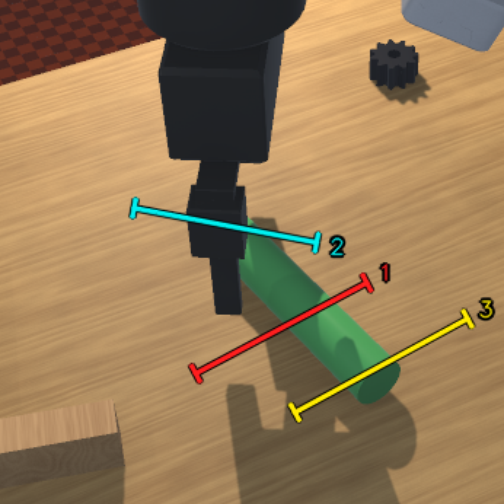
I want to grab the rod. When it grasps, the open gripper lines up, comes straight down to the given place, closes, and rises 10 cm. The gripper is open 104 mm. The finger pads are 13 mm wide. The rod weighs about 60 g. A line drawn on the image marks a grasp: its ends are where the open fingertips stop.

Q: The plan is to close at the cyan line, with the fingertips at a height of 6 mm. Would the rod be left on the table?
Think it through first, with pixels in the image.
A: Open fingertips: (134, 208) and (316, 242)
Way in: clear.
The fingers overlap it by 17 mm from their tips.
They only catch its edge, so the first finger pushes it aside.
Answer: Yes.
